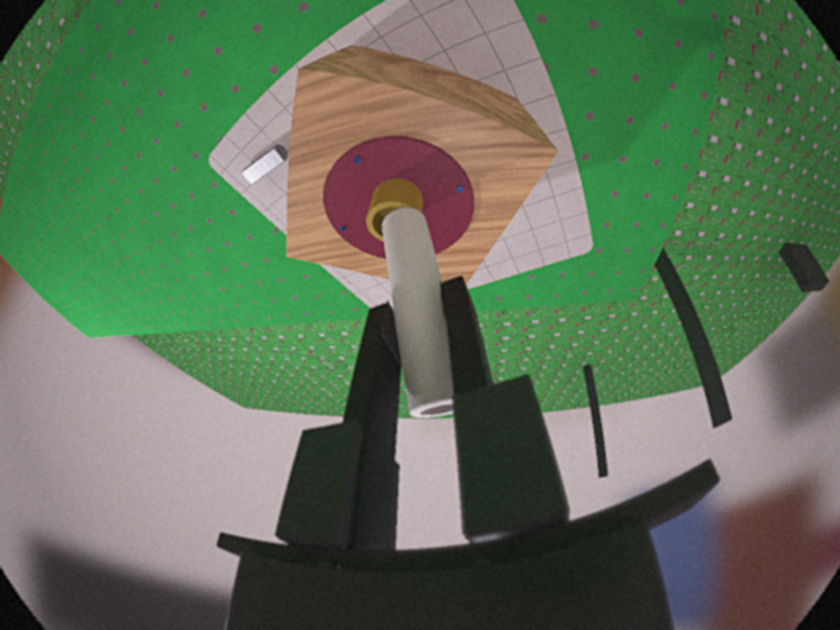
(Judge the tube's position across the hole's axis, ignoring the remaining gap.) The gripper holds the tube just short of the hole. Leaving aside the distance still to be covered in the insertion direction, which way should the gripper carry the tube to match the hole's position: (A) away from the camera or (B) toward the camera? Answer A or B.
A
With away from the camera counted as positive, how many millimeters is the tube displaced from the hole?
-3.8 mm
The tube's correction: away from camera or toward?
Away from the camera.
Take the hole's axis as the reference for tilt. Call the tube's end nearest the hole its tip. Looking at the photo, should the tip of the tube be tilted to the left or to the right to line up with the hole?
To the right.
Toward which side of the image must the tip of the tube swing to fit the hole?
Right
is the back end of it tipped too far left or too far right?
right
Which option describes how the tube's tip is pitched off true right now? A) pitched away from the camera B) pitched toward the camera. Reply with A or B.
B
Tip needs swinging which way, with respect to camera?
Away from the camera.
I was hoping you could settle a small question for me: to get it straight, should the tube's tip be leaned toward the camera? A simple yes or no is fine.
No
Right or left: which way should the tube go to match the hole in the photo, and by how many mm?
Left, 6.2 mm
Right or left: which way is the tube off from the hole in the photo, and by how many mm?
Right, 6.2 mm
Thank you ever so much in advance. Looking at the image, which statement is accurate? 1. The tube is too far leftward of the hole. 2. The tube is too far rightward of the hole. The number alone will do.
2
